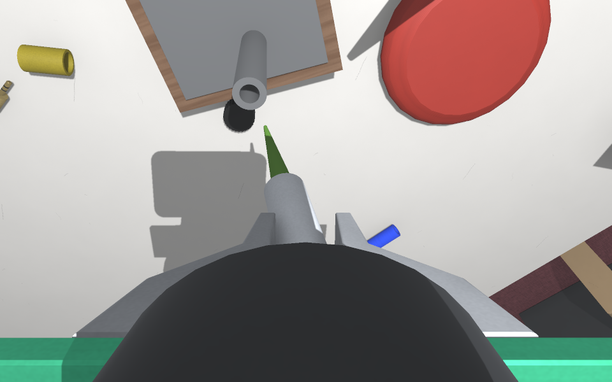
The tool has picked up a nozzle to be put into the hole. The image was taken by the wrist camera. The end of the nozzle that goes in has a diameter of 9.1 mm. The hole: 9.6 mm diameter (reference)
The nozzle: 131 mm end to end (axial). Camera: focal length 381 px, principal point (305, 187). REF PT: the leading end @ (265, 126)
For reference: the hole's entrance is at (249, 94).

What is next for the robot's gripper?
Tilt the nozzle's back end 7.9° to the left, pivoting on its leading end. Move the nozzle 8 mm to the left and 16 mm nearer to the camera. Then slide it straight in.
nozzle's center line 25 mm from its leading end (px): (272, 151)
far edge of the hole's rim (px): (249, 103)
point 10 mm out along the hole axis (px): (248, 102)
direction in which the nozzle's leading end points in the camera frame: [-0.22, -0.58, 0.79]
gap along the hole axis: 1 mm
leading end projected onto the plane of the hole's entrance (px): (265, 125)
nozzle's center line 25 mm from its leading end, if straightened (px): (265, 153)
